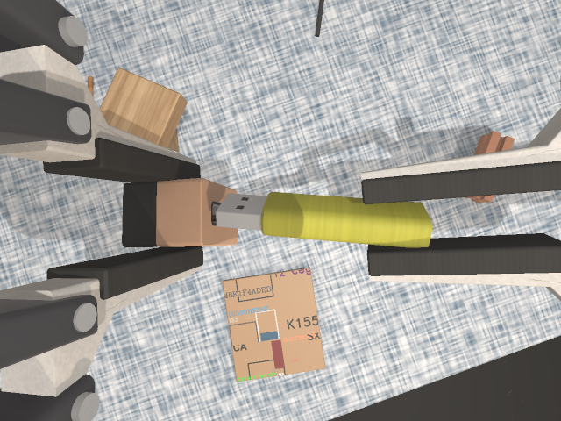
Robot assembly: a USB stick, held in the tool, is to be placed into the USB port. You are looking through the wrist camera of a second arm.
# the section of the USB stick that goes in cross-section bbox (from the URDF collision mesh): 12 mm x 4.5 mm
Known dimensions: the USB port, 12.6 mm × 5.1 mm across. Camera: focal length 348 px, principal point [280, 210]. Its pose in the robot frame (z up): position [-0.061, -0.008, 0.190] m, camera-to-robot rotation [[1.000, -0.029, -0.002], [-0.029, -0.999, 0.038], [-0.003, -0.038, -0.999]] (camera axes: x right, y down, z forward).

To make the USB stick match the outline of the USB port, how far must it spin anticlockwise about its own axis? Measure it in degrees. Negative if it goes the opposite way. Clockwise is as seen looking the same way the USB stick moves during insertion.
-30
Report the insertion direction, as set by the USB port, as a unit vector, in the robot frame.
[-0.97, 0.00, -0.24]
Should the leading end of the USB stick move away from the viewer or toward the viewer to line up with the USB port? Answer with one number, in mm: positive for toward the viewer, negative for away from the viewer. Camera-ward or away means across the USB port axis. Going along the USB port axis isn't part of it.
-5.9
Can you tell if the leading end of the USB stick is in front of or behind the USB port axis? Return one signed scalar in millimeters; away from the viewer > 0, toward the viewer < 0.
-5.9
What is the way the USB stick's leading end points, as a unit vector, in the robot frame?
[-0.99, 0.11, -0.11]
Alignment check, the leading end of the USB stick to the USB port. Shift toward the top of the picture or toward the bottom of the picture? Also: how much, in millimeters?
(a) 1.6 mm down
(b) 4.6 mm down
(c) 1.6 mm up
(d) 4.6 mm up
a
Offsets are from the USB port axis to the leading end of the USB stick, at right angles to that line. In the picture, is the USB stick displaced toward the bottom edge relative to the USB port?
No
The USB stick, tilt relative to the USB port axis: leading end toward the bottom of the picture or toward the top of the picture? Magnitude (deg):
7° up
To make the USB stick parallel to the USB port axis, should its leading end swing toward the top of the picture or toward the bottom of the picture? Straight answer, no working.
Down
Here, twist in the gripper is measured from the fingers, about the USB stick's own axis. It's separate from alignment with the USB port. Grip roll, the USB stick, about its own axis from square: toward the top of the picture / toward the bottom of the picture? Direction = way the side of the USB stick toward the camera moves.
Down
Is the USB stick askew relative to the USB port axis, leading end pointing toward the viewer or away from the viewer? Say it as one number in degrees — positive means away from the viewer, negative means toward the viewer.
-7
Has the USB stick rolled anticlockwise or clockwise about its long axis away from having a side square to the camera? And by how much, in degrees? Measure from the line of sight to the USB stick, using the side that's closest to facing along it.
27° anticlockwise
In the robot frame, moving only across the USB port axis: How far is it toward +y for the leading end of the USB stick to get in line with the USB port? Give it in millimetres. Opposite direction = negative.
-1.3
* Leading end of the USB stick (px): [222, 209]
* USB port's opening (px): [222, 214]
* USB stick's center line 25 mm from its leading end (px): [315, 216]
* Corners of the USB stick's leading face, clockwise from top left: [228, 192], [228, 207], [216, 227], [214, 211]
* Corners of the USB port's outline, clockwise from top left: [212, 203], [230, 207], [230, 224], [212, 222]
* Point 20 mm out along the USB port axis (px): [289, 212]
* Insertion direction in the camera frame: [-0.97, 0.04, 0.24]
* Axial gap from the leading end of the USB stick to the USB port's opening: 2.7 mm
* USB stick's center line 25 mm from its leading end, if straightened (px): [314, 205]
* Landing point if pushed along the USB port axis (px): [213, 209]
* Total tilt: 10°
